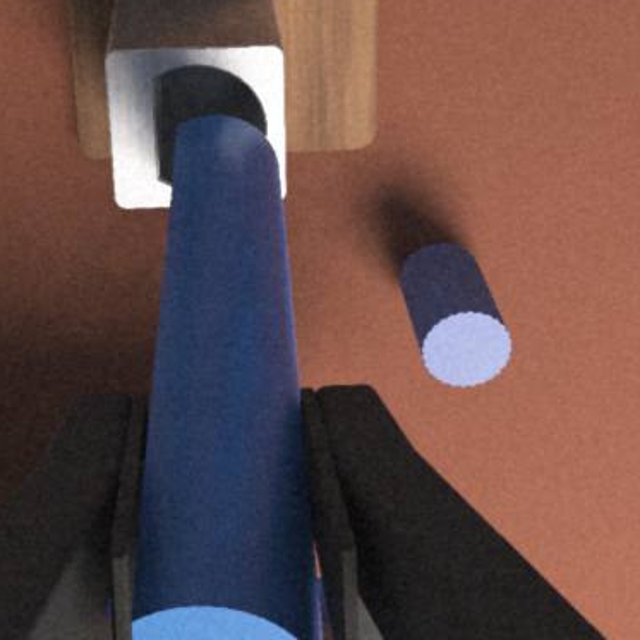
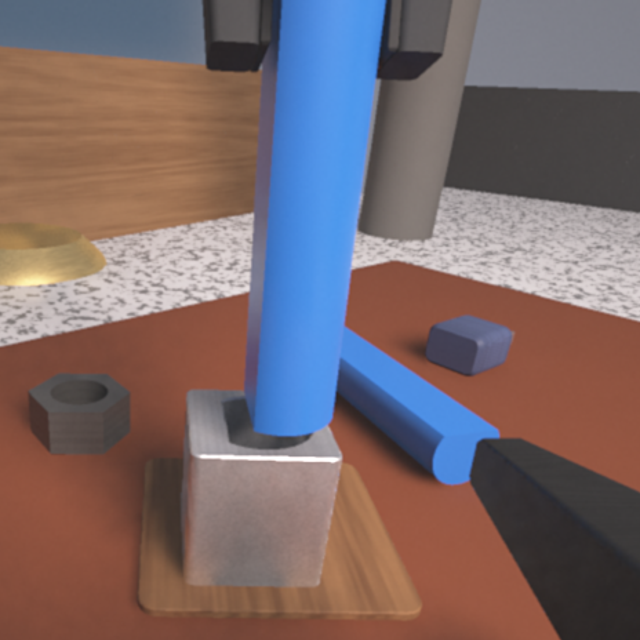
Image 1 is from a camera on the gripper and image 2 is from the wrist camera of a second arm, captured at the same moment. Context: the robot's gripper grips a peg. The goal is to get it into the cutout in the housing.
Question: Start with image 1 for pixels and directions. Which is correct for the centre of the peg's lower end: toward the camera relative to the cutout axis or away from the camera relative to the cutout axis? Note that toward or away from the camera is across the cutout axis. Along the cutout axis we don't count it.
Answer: away
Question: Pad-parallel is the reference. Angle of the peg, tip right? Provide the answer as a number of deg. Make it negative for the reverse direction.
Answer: 2.1
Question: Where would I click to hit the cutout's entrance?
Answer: [197, 129]
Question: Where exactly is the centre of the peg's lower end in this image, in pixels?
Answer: [216, 172]
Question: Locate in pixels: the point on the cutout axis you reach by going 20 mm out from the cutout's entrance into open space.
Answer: [198, 176]
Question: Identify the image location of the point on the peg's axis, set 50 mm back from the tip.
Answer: [212, 325]
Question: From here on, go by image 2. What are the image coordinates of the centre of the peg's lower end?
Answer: [278, 409]
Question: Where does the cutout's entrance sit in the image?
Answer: [258, 420]
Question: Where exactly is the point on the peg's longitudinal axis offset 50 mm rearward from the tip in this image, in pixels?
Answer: [296, 196]
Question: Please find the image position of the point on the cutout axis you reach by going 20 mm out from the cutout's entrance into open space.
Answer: [266, 348]
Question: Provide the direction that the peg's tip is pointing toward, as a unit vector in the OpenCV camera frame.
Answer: [-0.01, 0.90, 0.44]
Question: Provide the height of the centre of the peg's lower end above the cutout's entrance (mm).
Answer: 6.7 mm
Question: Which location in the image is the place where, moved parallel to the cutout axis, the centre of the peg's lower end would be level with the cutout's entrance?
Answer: [275, 433]
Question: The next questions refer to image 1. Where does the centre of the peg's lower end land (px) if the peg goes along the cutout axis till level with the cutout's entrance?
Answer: [215, 157]
